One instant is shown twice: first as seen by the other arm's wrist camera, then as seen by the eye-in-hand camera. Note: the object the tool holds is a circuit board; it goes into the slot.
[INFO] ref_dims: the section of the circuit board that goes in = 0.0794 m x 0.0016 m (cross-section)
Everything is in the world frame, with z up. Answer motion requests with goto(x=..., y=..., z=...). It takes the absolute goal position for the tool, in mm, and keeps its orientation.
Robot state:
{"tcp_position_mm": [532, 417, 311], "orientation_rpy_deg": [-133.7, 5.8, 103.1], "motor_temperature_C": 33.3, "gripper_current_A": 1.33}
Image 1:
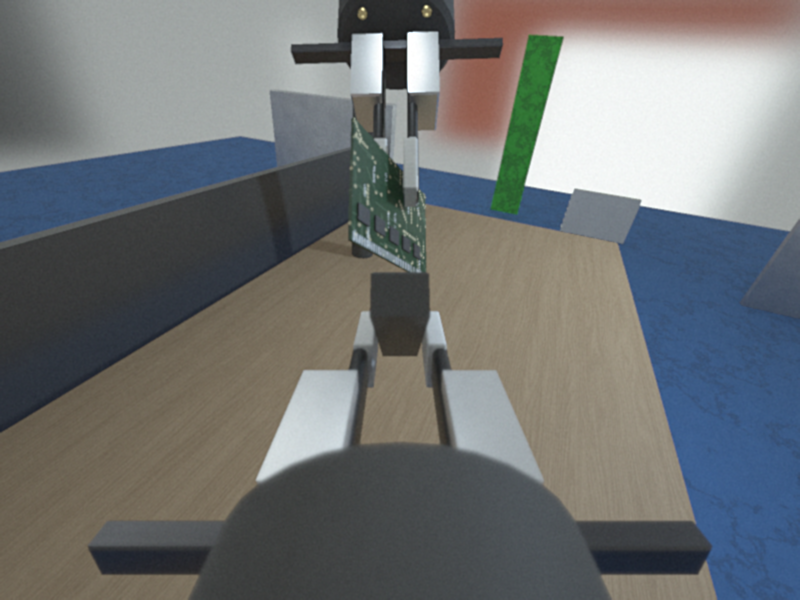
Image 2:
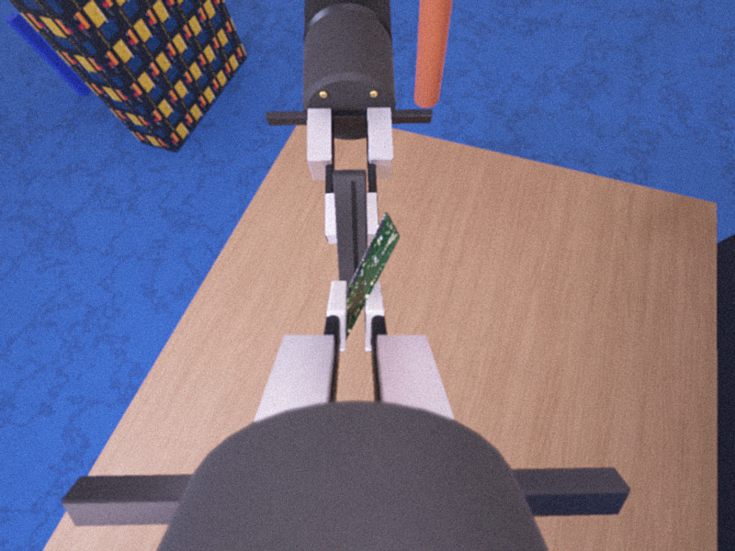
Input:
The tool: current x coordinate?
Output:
532 mm
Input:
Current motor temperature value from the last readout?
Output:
33.3 C
